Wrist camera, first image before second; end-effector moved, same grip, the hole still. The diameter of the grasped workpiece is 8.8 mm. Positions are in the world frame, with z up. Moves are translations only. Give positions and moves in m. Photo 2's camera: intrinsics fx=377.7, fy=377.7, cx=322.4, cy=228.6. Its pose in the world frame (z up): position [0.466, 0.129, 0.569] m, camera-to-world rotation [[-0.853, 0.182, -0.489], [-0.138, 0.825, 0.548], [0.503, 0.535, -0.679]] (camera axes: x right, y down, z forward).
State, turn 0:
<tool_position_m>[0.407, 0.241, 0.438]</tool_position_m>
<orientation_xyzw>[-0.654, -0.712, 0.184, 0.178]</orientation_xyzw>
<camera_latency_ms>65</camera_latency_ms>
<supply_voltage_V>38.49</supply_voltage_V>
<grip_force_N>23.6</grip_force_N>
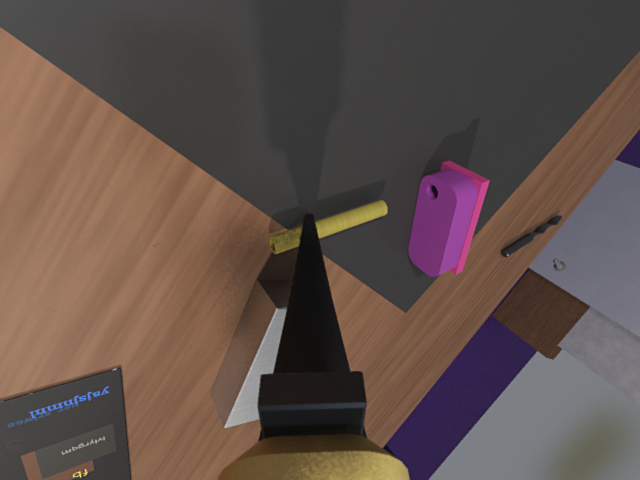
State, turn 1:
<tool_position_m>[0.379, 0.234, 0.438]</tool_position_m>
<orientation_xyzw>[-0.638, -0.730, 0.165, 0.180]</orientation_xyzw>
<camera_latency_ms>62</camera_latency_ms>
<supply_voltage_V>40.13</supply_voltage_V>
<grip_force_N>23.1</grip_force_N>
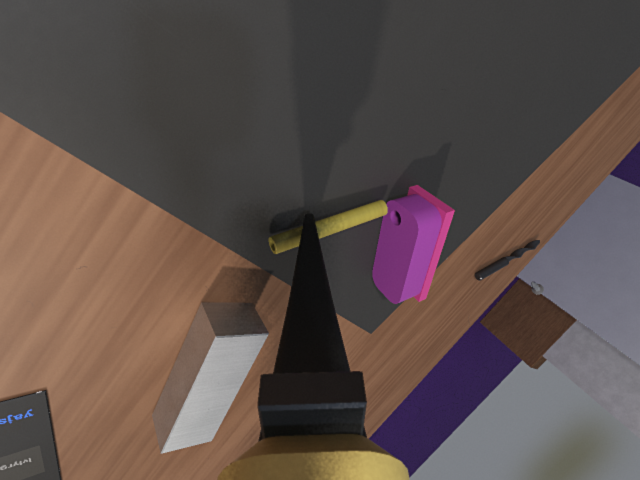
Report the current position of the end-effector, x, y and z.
[0.379, 0.234, 0.438]
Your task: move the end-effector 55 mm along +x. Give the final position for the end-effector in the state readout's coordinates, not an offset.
[0.434, 0.234, 0.438]
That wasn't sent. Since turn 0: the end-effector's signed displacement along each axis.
[-0.028, -0.007, 0.000]
